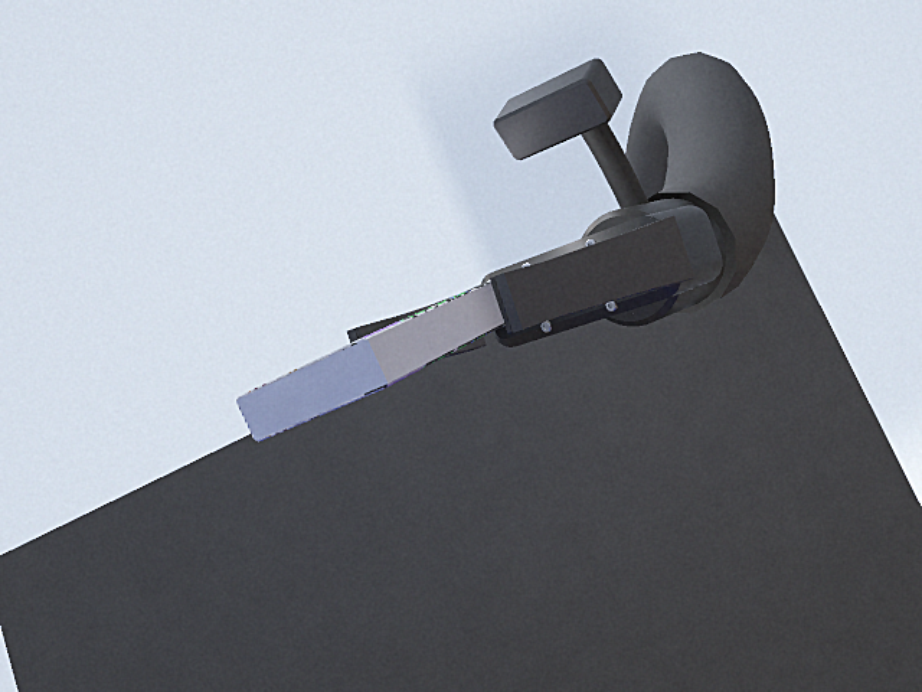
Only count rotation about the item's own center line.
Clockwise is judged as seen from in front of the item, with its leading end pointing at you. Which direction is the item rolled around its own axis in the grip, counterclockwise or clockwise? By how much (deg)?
Counterclockwise, 4.0°
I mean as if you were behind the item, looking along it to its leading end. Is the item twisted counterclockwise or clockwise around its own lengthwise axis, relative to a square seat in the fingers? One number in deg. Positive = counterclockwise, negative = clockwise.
-4.0
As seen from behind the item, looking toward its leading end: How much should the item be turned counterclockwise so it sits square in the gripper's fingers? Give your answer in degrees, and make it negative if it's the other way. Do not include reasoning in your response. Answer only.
4.0
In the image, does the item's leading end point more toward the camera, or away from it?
Toward
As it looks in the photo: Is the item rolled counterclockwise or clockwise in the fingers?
Counterclockwise
